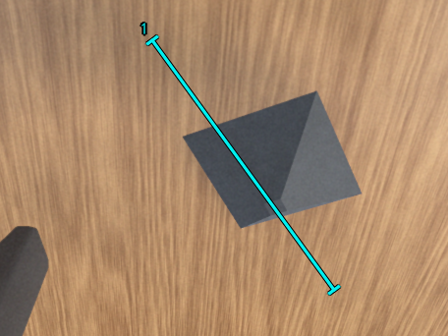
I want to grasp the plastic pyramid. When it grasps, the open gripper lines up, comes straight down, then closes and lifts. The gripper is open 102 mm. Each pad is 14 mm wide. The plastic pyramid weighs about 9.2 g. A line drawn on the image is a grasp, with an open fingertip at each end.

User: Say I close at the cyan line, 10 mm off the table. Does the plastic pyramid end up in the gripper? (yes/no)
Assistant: no
